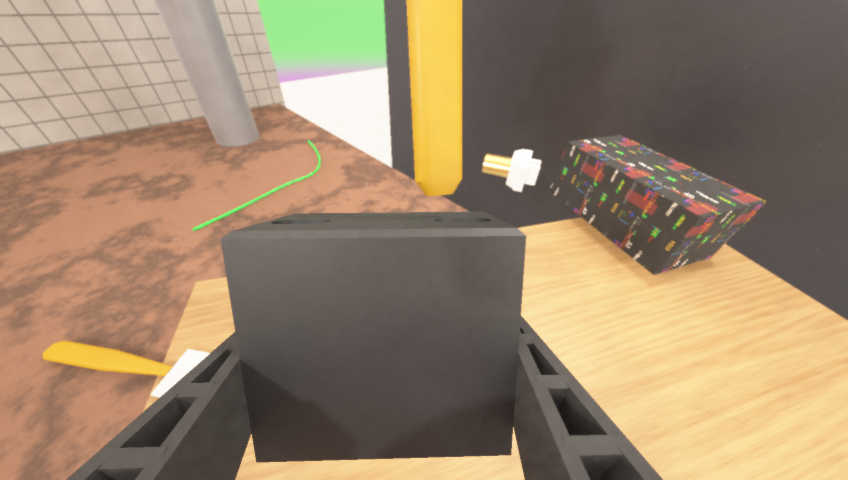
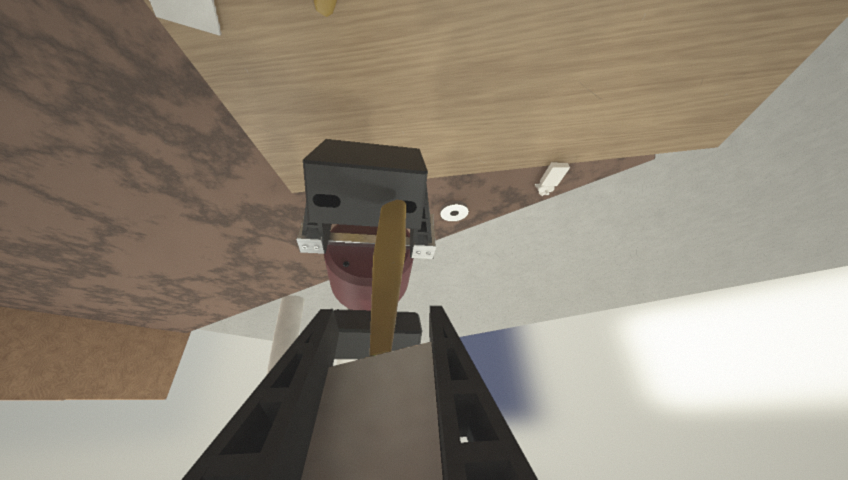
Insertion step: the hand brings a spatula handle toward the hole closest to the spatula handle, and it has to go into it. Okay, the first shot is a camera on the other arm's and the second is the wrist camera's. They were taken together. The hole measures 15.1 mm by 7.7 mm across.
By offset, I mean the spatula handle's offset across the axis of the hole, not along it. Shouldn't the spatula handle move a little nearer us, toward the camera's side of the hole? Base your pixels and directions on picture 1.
Yes

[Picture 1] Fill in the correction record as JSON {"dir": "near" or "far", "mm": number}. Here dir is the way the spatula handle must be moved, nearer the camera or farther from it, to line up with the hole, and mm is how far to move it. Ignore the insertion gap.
{"dir": "near", "mm": 3.2}

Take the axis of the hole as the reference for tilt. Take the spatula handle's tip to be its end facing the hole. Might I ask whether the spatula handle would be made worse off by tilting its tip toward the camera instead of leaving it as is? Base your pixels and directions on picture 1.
No

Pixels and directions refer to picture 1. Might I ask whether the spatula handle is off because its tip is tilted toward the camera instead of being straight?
No

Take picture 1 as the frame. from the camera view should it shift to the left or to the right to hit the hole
to the right

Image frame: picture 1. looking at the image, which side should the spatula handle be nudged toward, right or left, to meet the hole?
right

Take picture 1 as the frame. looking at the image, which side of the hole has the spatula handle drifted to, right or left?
left
